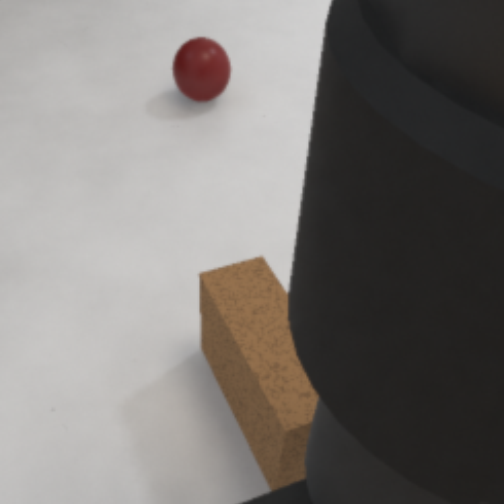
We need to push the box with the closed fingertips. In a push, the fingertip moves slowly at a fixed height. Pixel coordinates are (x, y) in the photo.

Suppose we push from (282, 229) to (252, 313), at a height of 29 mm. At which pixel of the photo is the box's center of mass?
(268, 371)

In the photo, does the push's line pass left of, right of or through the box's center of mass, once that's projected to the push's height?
Left of it

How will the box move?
It slides, and turns counterclockwise by about 10° (seen from above).
